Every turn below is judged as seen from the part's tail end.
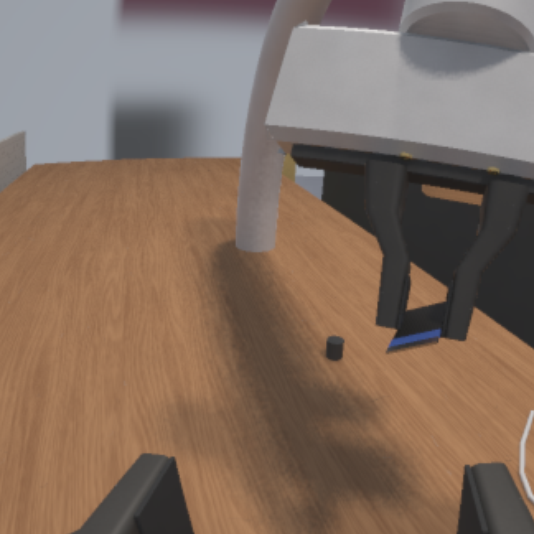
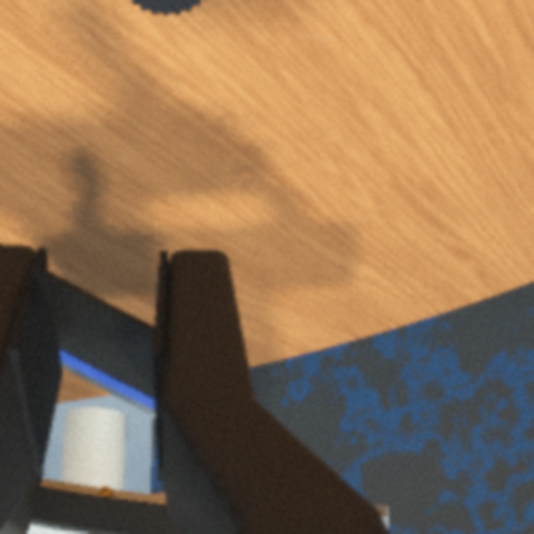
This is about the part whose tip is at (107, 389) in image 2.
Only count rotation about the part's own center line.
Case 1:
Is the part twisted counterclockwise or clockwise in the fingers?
clockwise
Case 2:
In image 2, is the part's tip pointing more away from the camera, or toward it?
away
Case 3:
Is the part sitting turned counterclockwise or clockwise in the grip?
clockwise
